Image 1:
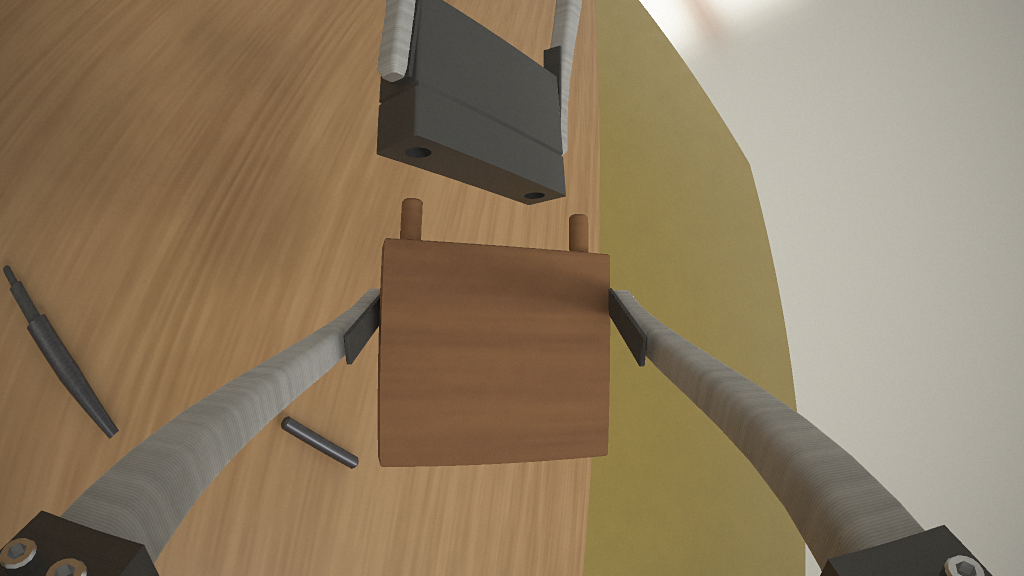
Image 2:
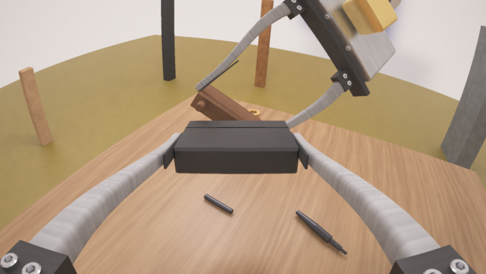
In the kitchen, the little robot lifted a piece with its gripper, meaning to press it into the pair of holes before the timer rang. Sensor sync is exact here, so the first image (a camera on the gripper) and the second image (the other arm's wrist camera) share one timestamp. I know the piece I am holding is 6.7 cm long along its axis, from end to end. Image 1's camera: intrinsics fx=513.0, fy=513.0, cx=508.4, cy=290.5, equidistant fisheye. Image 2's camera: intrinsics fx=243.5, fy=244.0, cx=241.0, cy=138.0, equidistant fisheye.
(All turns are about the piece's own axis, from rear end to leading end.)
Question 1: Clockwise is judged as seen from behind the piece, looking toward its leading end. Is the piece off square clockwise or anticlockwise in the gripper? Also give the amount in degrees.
clockwise, 17°
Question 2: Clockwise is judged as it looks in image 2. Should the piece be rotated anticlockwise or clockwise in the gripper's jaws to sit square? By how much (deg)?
clockwise, 17°
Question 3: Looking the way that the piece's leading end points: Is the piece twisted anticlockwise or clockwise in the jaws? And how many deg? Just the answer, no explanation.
clockwise, 17°
